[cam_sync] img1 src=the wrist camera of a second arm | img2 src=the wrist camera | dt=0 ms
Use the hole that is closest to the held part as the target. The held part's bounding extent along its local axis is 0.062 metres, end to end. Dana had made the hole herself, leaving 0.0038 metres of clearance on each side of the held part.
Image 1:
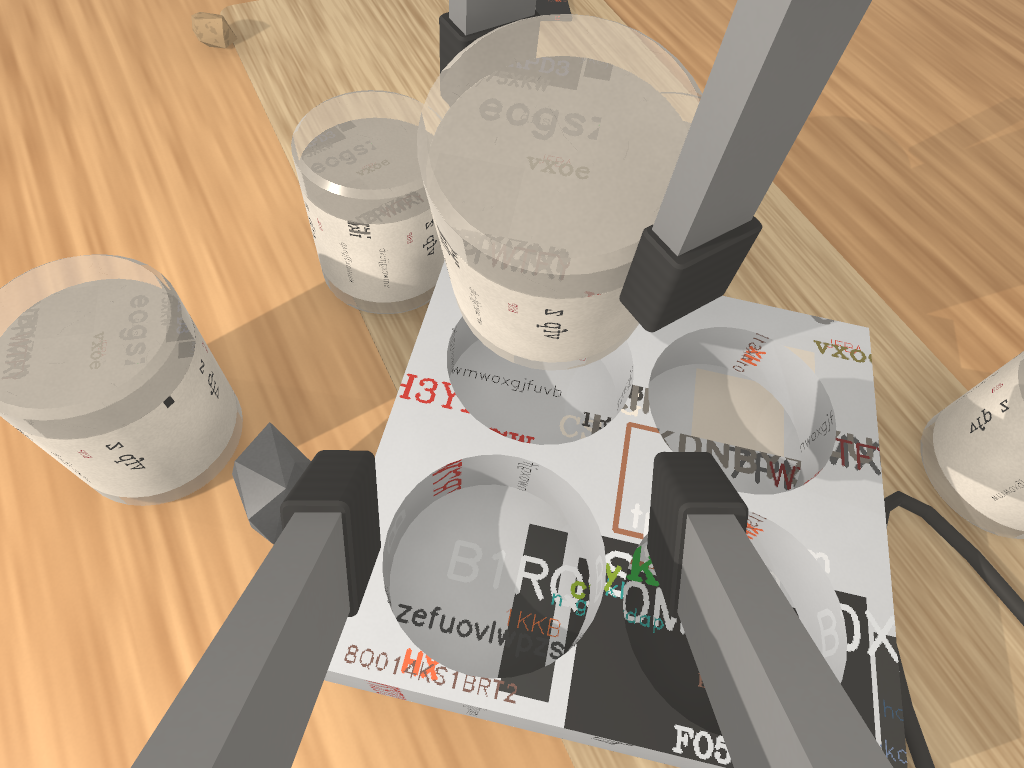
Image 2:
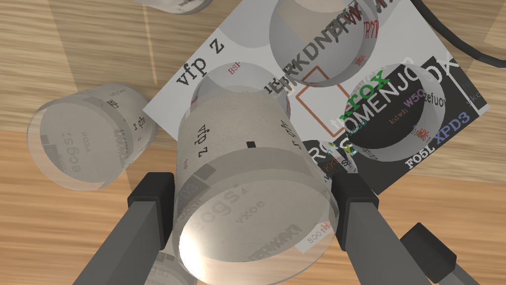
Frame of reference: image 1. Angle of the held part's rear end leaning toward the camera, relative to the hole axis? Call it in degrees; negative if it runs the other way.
+17.1
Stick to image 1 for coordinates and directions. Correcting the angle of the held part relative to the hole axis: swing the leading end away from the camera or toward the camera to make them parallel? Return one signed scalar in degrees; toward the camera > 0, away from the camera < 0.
+17.1
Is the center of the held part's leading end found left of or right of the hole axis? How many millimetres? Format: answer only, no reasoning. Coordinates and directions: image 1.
Left, 1.8 mm
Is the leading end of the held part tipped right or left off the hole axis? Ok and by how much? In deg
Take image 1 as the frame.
Right, 2.5°
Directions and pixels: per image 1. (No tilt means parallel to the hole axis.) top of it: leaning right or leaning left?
left
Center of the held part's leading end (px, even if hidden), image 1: [551, 278]
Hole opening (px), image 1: [540, 359]
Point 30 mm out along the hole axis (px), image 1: [554, 300]
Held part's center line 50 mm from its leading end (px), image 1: [561, 170]
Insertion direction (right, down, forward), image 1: [-0.08, 0.50, 0.86]
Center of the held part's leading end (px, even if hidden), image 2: [234, 135]
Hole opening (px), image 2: [240, 113]
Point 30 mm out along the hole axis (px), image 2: [237, 127]
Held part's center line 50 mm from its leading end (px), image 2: [253, 212]
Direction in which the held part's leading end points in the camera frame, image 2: [-0.18, -0.53, 0.83]
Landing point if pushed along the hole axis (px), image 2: [238, 116]
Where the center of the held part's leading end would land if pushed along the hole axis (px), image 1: [535, 358]
